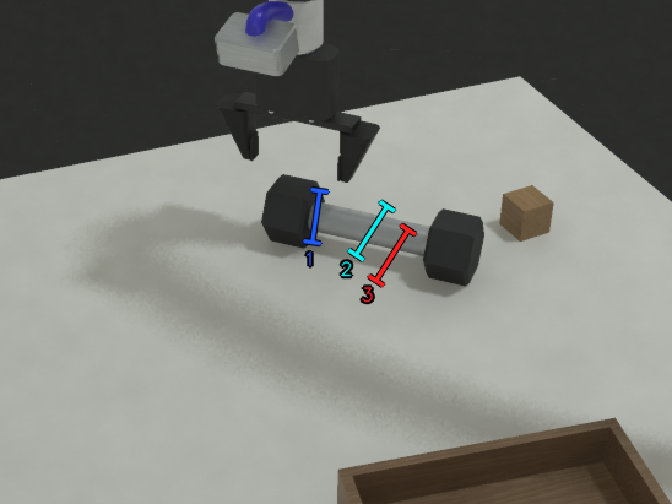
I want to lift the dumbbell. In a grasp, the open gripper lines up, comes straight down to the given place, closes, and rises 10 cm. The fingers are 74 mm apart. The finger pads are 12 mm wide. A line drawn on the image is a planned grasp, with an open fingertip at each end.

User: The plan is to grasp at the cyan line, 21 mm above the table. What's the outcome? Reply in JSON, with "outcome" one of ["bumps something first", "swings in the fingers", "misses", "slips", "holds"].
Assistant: {"outcome": "holds"}
